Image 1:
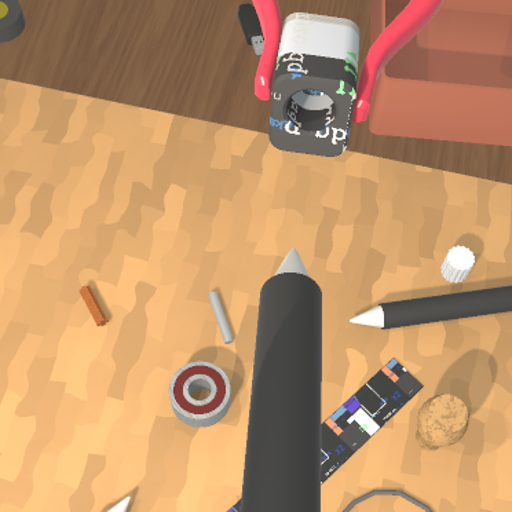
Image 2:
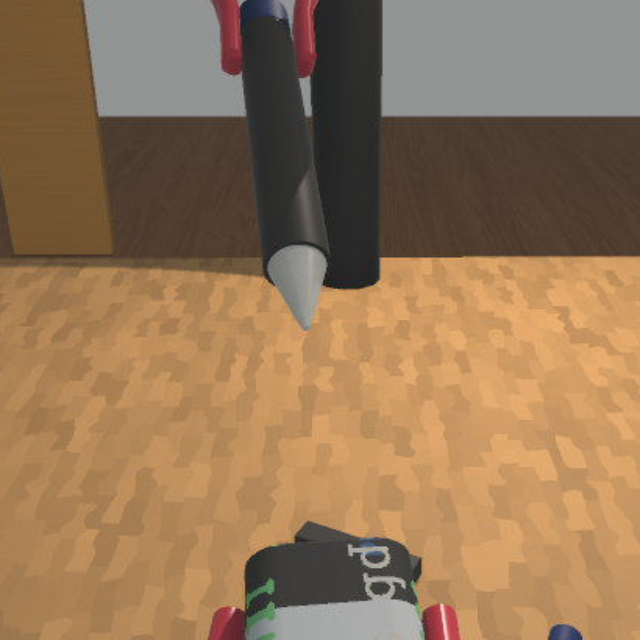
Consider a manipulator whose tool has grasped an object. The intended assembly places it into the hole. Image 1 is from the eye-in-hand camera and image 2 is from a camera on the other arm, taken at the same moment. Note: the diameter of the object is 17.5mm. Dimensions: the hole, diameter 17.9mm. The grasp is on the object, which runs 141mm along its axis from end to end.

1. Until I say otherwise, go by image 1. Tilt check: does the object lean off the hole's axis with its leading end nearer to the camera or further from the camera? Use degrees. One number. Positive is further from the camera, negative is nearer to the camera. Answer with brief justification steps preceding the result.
If it were straight, the object would be seen about 47° from end-on
It's seen about 38° from end-on
Its tail end leans 47 - 38 = 9° nearer to the camera, so its leading end points further from the camera
Final answer: 9
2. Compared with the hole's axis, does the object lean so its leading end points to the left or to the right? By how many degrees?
left, 2°
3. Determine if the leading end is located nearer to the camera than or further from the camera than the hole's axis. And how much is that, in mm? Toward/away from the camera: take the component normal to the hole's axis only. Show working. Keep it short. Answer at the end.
Image 1: leading end at (293, 250), hole at (310, 113)
Image 2: leading end at (306, 328), hole at (328, 584)
Let g be the gap along the axis, d the offset away from image 1's camera, and s the offset to the right in image 1
s ≈ -0.3 mm
In image 1 it looks 39.7 mm out along the axis: 0.61 g + 0.79 d = 39.7
In image 2 it looks 59.5 mm out along the axis: 0.82 g - 0.57 d + 0.04 s = 59.5
Solving: g = 70.0 mm, d = -3.8 mm
Final answer: nearer, 3.8 mm
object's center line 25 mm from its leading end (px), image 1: (290, 306)
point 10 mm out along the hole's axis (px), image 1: (308, 131)
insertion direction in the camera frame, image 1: [0.07, -0.80, 0.59]
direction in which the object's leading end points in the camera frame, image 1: [0.02, -0.71, 0.71]
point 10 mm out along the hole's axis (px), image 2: (324, 540)
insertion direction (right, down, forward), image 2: [0.11, 0.65, -0.75]
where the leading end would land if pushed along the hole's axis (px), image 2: (330, 572)
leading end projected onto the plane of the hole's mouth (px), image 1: (311, 104)
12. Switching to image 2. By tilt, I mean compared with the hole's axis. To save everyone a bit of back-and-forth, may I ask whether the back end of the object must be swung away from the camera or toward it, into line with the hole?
Away
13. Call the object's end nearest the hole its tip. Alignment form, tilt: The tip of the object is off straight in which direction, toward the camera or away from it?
The tip is off straight by 9° away from the camera.
